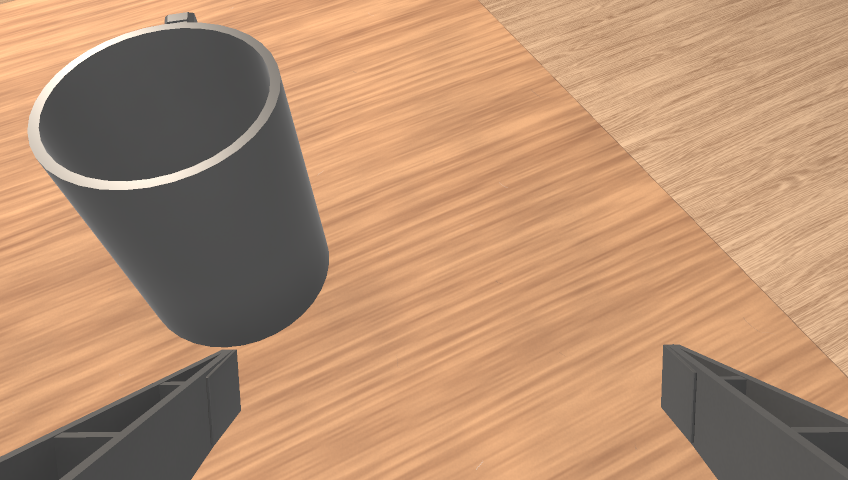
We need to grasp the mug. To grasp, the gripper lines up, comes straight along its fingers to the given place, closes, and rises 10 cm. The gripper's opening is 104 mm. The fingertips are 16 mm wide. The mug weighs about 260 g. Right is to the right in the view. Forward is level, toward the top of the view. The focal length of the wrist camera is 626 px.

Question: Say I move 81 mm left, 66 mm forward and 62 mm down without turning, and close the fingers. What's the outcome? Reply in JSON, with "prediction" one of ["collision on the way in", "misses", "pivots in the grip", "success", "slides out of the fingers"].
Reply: {"prediction": "slides out of the fingers"}

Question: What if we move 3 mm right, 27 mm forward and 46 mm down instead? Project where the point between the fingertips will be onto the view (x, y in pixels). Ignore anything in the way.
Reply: [457, 357]

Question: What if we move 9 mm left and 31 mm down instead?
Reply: [418, 423]

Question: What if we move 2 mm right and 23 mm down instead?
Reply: [455, 412]

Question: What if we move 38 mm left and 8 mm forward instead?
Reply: [299, 350]

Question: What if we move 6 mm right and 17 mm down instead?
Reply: [471, 404]

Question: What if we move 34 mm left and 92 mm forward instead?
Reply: [341, 122]

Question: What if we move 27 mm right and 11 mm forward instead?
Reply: [554, 334]
